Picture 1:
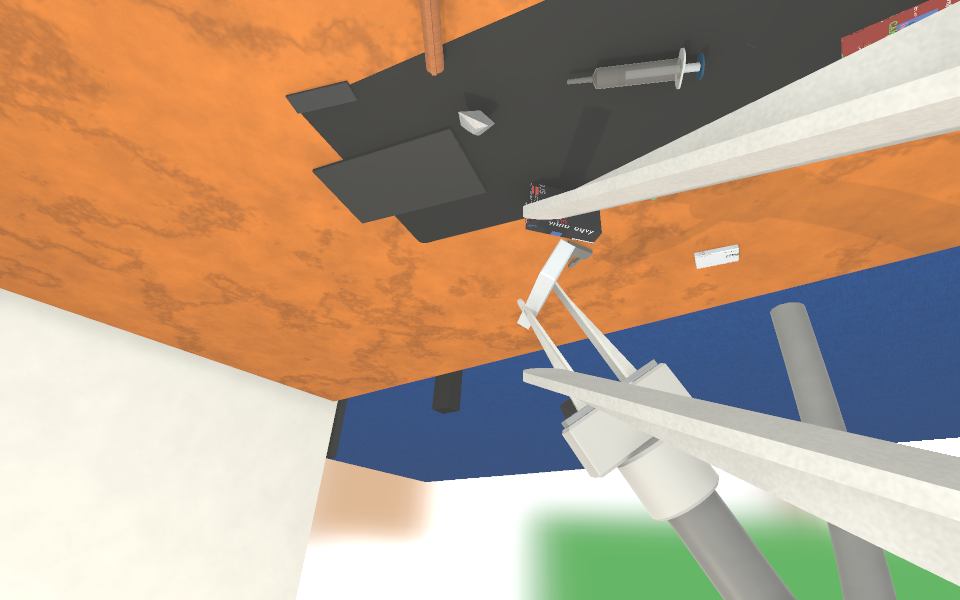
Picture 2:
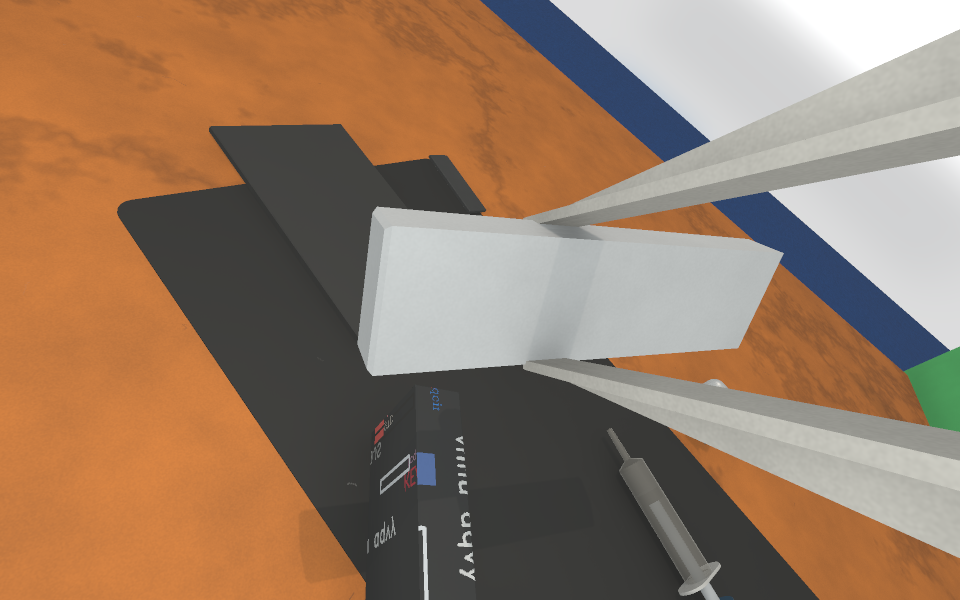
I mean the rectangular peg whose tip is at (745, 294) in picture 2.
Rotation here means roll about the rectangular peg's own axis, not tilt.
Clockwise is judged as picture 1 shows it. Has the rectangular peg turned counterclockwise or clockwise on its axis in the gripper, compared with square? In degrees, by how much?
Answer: counterclockwise, 25.8°
